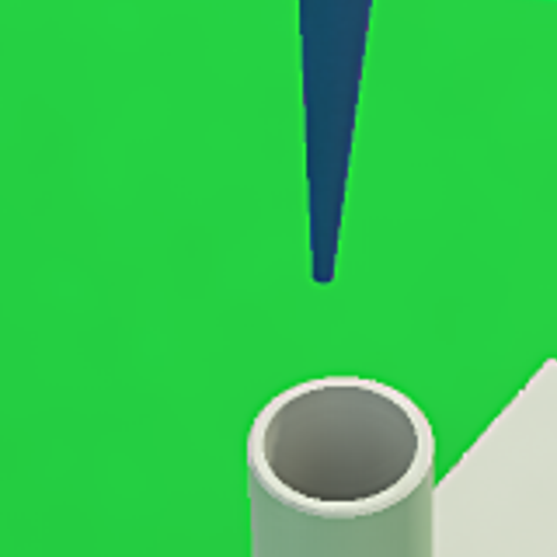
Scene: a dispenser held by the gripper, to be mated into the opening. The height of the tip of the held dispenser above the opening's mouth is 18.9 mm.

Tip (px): (322, 277)
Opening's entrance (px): (340, 443)
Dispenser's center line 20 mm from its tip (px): (331, 79)
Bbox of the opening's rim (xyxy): [263, 385, 417, 502]
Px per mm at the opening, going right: 11.1
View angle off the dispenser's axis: 57 degrees
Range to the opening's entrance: 31.6 cm
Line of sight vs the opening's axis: 41 degrees
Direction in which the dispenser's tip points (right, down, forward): [-0.04, 0.85, 0.52]
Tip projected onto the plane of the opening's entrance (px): (326, 422)

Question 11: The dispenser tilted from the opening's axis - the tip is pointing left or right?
Left

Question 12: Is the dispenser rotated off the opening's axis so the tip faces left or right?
Left

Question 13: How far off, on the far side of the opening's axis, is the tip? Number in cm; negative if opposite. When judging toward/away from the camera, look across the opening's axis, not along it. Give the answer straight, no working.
0.25

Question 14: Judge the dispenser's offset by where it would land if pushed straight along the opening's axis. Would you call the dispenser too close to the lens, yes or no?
No

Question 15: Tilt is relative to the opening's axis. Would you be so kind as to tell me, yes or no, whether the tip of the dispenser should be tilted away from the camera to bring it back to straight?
Yes

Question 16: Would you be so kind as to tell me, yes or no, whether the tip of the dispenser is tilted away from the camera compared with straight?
No
